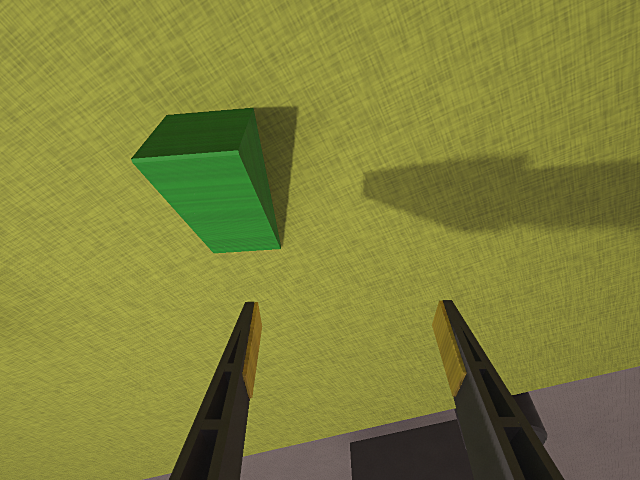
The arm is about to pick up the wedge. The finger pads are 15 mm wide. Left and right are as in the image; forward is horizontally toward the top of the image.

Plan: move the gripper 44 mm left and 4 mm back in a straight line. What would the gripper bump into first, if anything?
Nothing
